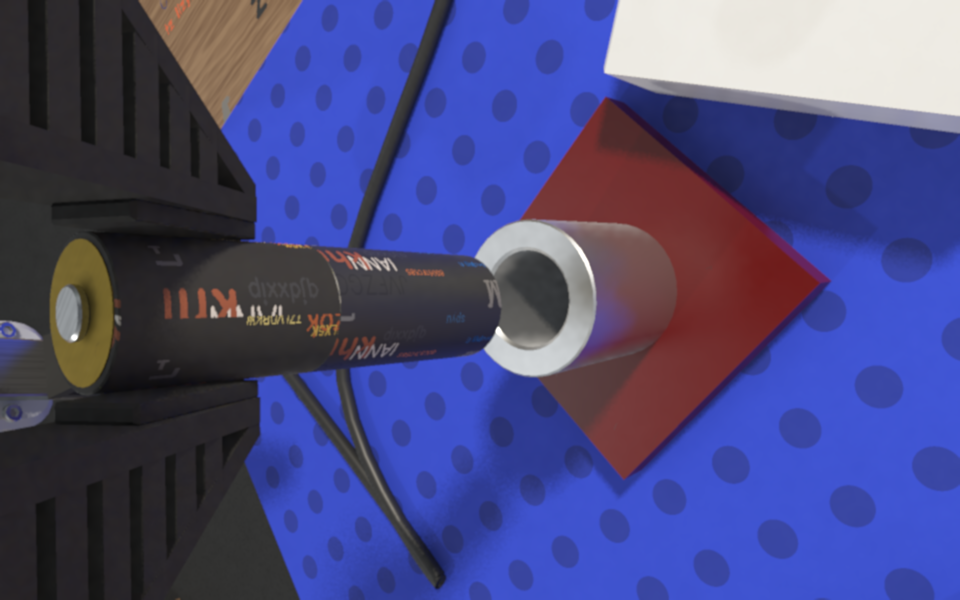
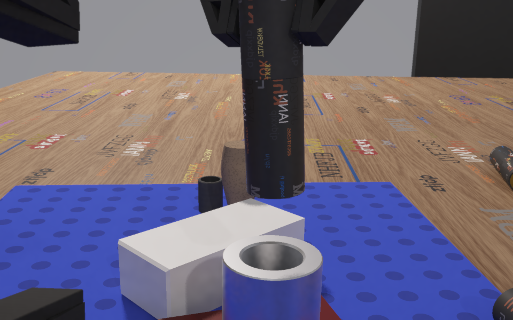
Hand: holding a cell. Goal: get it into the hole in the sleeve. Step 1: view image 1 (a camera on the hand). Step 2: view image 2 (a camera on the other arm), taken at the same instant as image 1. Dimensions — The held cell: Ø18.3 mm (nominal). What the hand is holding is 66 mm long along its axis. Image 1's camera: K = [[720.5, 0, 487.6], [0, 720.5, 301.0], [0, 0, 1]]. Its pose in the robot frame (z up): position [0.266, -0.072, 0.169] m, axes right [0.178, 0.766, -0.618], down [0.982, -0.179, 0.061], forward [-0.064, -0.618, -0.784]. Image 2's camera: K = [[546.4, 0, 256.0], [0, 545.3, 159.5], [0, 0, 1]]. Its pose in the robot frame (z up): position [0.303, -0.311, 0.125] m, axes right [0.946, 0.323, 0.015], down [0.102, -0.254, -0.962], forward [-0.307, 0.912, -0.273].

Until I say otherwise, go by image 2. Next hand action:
Tilt the cell's tail end 3° right, pivoting on its tip. Shift the cell 1.1 mm closer to the camera. Then guide it straight in.
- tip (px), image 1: x=462, y=305
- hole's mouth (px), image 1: x=525, y=298
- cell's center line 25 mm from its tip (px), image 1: x=356, y=307
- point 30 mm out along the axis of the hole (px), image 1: x=426, y=309
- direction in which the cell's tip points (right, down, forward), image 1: [0.63, -0.01, 0.78]
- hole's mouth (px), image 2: x=272, y=255
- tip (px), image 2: x=275, y=190
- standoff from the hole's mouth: 21.6 mm
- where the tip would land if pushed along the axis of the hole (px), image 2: x=274, y=253
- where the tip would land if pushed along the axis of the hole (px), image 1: x=531, y=298
